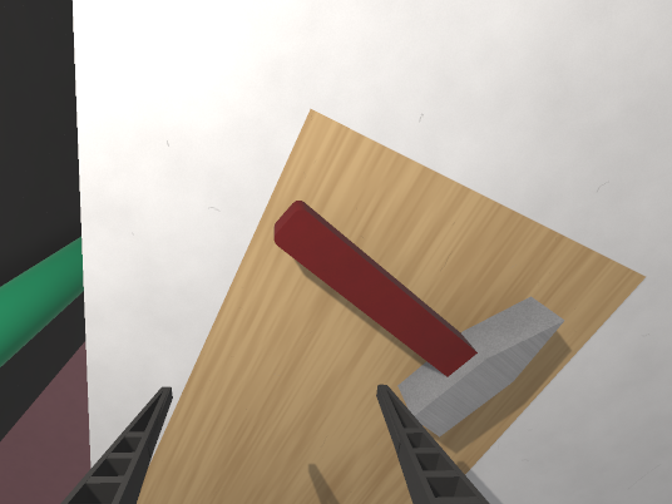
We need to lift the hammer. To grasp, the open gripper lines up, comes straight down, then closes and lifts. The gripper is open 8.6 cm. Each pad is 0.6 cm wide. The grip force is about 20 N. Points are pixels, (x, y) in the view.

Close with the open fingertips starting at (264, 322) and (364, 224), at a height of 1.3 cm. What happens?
It swings in the fingers, since they grip too far from its center of mass.
